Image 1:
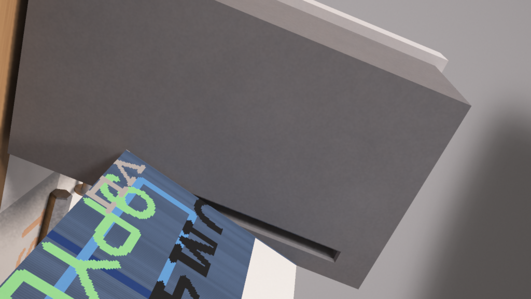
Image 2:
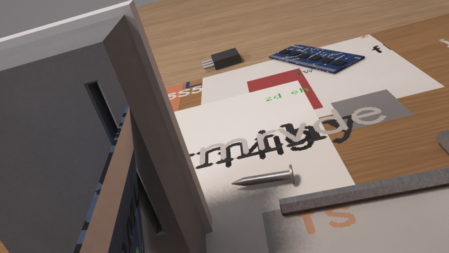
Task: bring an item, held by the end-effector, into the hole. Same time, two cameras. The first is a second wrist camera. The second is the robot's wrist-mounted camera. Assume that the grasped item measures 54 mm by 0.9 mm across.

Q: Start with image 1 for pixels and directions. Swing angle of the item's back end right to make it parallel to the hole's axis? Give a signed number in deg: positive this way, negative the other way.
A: -1
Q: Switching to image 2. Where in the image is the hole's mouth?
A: x=129, y=166
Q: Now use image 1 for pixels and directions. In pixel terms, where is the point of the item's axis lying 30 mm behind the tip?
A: x=181, y=289
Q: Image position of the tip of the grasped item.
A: x=213, y=209
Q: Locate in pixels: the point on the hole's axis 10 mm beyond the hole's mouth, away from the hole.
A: x=230, y=240
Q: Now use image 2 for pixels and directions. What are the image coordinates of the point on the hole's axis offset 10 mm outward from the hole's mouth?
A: x=124, y=186
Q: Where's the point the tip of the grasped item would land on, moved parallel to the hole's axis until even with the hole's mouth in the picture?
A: x=136, y=184
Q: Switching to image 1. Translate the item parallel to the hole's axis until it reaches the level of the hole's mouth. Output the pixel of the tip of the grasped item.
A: x=214, y=208
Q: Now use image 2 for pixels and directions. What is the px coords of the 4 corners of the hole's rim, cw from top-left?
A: x=86, y=85, x=96, y=82, x=163, y=232, x=155, y=234
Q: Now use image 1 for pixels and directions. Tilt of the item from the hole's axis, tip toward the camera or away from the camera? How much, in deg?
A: Toward, 1°
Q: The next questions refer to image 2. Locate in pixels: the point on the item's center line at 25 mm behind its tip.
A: x=125, y=241
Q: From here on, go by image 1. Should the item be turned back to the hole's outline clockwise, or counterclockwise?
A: counterclockwise
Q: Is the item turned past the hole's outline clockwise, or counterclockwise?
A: clockwise
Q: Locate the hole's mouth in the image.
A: x=237, y=218
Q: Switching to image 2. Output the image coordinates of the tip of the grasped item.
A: x=136, y=185
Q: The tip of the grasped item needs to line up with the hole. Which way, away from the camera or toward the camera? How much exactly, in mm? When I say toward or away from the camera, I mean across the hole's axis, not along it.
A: Toward, 5.7 mm
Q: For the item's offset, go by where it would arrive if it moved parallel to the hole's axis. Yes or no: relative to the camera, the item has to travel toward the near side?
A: Yes
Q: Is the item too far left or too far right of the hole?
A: right
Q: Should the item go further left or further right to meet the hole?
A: left
